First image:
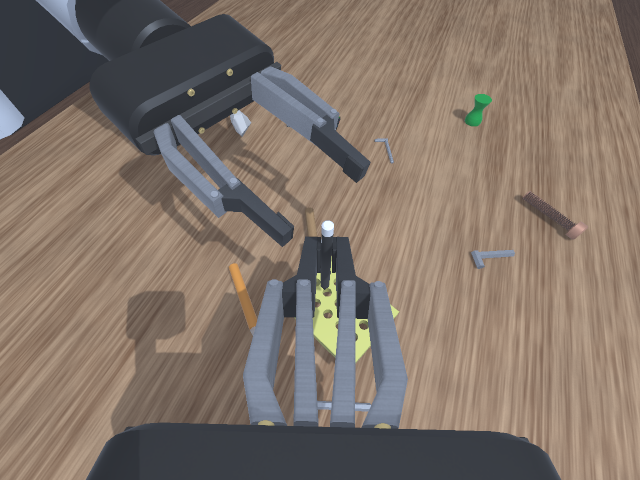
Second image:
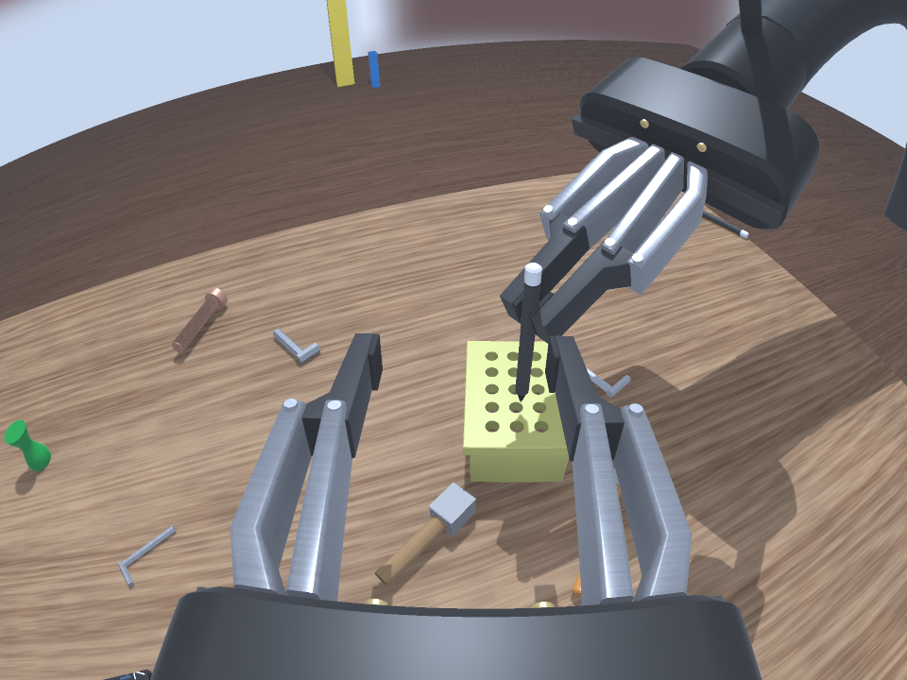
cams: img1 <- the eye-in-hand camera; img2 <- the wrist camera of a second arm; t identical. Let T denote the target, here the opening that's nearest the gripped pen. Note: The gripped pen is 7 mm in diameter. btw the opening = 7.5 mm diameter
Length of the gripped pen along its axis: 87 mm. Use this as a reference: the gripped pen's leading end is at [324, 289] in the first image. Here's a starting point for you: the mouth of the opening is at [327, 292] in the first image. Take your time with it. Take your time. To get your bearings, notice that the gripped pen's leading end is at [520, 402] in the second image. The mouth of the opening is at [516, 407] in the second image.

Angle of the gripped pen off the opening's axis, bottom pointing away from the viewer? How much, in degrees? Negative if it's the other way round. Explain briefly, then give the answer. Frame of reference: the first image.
If it were straight, the gripped pen would be seen about 25° from end-on
It's seen about 25° from end-on
Its back end leans 25 - 25 = 0°
Final answer: 0
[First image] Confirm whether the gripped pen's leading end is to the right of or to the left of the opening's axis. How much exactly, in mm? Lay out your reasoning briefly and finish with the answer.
Bottom at [324, 289], opening at [327, 292]
Gap along the axis ≈ 6.1 mm
Pushed straight in, it lands at [324, 293]
Its miss has a component of 2.8 px to the left
Scale that way ≈ 1.24 px/mm
Offset = 2.8 / 1.24 = 2.3 mm
Final answer: left, 2.3 mm
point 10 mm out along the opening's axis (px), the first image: [327, 287]
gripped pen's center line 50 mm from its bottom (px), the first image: [326, 257]
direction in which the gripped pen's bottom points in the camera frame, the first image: [-0.01, 0.55, 0.83]
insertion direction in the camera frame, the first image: [-0.01, 0.55, 0.83]
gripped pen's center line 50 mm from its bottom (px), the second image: [527, 332]
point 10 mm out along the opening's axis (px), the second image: [517, 395]
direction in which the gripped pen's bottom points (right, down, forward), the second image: [0.03, 0.72, 0.69]
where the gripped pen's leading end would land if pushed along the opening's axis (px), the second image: [519, 409]
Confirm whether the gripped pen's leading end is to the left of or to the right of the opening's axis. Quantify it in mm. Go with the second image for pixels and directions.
right, 2.2 mm
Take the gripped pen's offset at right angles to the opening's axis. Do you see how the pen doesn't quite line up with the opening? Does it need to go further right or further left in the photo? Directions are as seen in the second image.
It needs to go further left.
